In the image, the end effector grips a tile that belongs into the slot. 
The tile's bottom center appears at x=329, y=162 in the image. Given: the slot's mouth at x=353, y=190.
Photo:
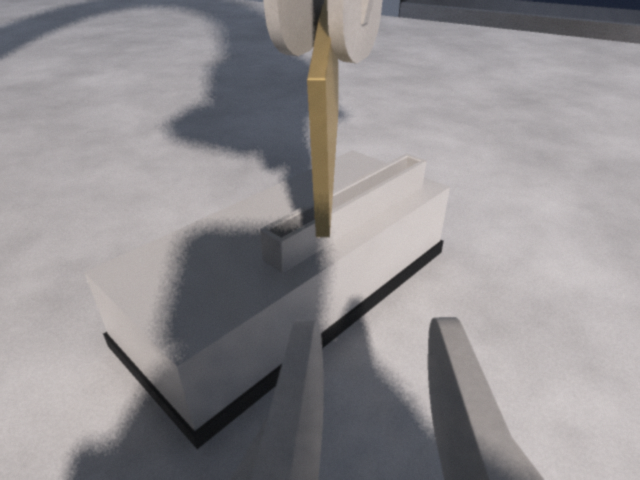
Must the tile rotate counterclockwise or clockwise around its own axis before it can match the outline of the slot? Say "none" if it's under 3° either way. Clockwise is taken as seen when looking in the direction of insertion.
Clockwise
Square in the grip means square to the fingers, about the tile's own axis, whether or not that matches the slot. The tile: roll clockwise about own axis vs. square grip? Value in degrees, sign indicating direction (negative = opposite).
-24
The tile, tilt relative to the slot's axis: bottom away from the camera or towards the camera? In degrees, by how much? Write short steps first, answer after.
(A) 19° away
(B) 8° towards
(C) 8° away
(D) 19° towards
Bottom at x=329, y=162
30 mm back along its center line: x=326, y=57
If it were straight, that would be at x=330, y=52
The difference has a component of 3.9 px towards the camera
At about 0.98 px/mm, that's 3.9 / 0.98 = 4.0 mm
Its rear end leans asin(4.0 / 30) = 8° that way, so its bottom points away from the camera
Answer: C
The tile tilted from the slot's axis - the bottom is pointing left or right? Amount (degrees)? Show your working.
Bottom at x=329, y=162
30 mm back along its center line: x=326, y=57
If it were straight, that would be at x=330, y=52
The difference has a component of 3.4 px left
At about 4.05 px/mm, that's 3.4 / 4.05 = 0.8 mm
Its rear end leans asin(0.8 / 30) = 2° that way, so its bottom points right
Answer: Right, 2°
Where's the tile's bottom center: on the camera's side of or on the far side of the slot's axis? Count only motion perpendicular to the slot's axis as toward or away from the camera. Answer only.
Camera's side
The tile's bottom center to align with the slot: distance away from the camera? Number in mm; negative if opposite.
6.9
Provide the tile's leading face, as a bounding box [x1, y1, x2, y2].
[315, 110, 338, 238]
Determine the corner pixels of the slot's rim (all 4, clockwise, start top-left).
x=268, y=229, x=407, y=156, x=419, y=160, x=281, y=236
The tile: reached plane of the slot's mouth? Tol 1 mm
No
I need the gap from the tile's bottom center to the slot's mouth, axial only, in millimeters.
12.7 mm
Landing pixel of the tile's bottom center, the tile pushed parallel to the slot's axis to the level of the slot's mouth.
x=328, y=200
